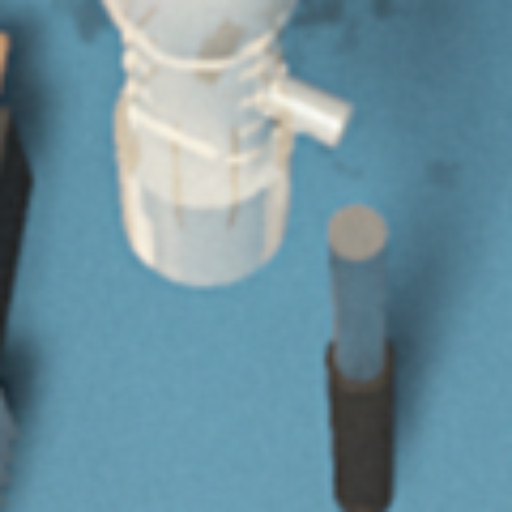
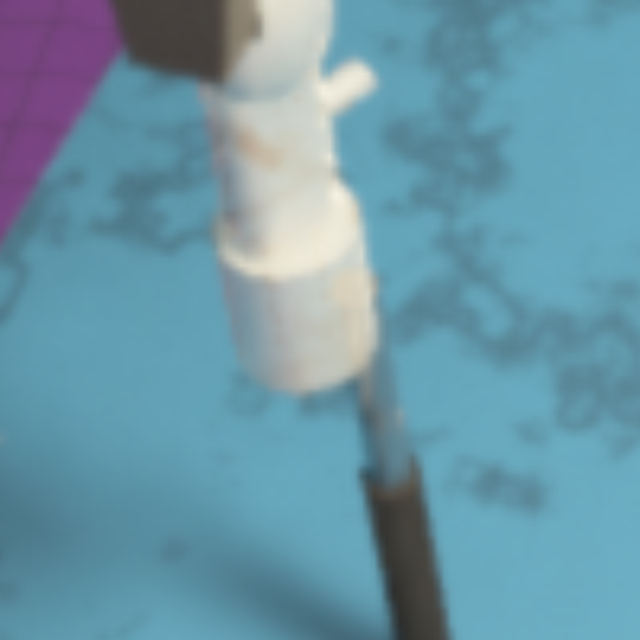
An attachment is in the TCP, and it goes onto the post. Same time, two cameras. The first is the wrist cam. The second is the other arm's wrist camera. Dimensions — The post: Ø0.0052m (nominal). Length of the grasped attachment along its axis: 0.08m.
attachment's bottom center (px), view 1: [206, 208]
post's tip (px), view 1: [356, 232]
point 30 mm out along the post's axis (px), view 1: [352, 91]
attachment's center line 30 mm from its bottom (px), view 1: [203, 58]
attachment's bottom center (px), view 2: [306, 339]
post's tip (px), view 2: [354, 287]
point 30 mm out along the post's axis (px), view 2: [318, 104]
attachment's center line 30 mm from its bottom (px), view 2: [271, 137]
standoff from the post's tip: 8 mm
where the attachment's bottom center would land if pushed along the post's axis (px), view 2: [315, 383]
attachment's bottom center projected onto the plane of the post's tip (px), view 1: [212, 240]
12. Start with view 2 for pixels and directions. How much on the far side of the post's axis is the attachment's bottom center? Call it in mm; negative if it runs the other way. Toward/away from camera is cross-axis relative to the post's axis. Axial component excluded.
-12
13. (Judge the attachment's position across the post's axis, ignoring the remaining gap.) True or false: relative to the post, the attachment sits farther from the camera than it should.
False
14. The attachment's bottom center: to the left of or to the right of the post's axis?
left
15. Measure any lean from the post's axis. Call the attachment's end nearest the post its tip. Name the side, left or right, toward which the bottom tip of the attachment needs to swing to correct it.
right
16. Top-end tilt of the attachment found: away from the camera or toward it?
The top end is tilted 3° away from the camera.
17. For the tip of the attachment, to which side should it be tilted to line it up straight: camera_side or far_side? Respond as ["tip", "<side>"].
["tip", "far_side"]
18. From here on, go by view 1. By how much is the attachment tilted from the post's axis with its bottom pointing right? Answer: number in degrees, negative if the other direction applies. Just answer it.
-3
